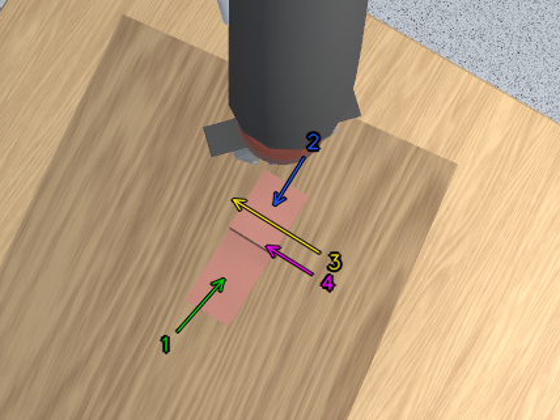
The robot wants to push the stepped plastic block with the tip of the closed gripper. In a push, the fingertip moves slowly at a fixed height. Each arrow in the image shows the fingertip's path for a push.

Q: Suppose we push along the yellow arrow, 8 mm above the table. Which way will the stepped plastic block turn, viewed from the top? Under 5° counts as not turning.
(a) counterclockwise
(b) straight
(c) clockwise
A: a
